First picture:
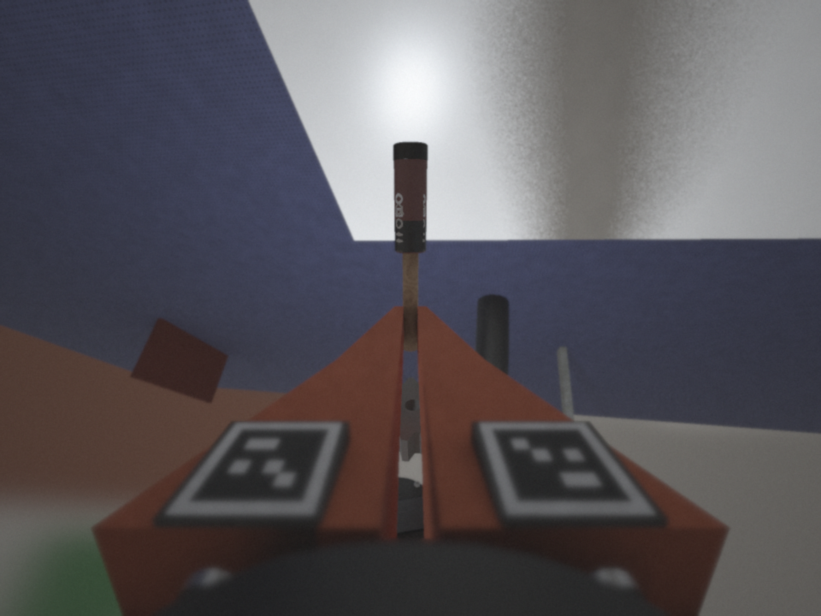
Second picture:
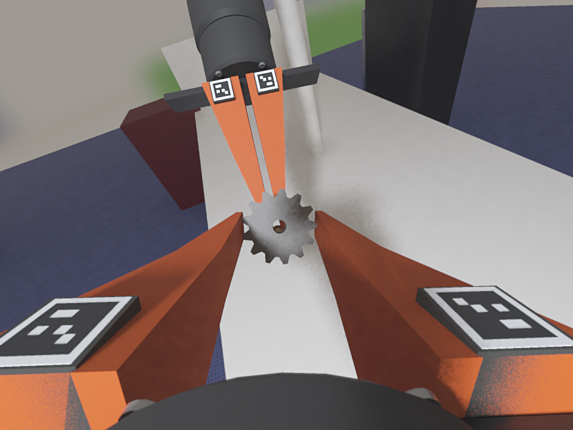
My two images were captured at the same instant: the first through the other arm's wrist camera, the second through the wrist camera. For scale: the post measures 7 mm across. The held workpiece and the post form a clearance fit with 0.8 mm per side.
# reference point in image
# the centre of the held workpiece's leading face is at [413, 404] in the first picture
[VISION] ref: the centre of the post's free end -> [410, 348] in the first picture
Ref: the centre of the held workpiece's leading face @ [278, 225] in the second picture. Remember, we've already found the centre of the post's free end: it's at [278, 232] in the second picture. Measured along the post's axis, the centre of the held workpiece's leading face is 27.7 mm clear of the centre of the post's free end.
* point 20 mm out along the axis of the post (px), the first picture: [410, 386]
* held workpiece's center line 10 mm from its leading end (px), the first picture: [414, 421]
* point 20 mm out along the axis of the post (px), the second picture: [277, 232]
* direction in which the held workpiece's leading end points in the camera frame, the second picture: [-0.09, -0.02, 1.00]
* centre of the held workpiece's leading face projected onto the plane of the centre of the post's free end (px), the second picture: [278, 226]
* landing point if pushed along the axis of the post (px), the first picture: [413, 352]
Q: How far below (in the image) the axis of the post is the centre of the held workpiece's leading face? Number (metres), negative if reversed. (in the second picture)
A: -0.005
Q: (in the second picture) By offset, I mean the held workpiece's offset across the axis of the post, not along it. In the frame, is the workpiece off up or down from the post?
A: up
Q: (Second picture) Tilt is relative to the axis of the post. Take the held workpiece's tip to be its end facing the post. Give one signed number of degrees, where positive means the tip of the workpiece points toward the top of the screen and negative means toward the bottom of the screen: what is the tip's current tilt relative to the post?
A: 4.5
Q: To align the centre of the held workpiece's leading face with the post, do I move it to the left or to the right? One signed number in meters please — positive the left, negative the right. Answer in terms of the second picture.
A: 0.000
